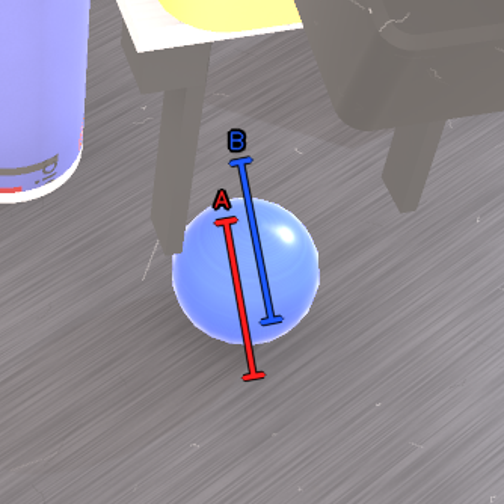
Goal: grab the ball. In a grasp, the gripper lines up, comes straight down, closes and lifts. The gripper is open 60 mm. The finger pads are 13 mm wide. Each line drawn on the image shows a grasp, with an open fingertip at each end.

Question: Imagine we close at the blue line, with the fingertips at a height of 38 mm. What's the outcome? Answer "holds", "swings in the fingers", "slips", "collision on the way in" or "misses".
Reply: slips
